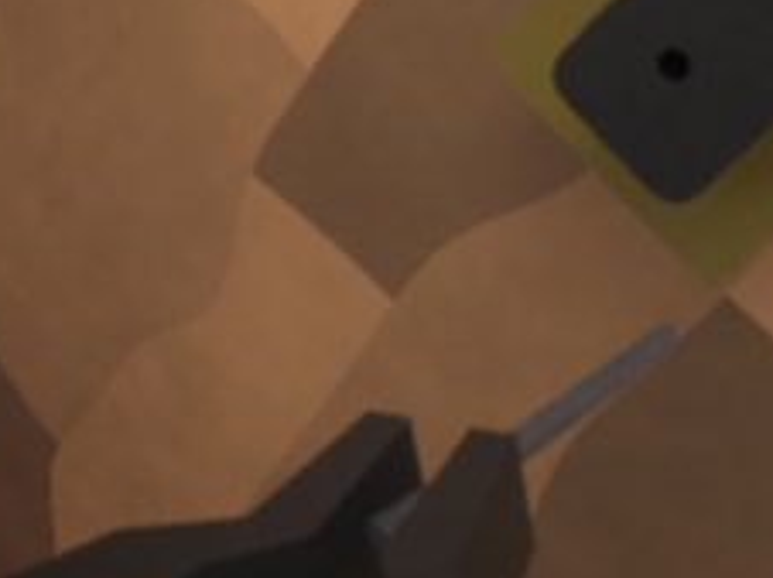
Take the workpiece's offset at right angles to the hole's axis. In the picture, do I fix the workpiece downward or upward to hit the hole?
Fix it upward in the picture.

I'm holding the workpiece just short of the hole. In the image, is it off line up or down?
down

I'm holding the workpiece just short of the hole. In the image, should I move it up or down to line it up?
up

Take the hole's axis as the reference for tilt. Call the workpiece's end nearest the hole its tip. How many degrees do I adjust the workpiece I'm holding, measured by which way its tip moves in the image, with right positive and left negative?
-14°

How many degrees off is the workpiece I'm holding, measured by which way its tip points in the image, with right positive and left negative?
14°

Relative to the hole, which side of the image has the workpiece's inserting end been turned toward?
Right
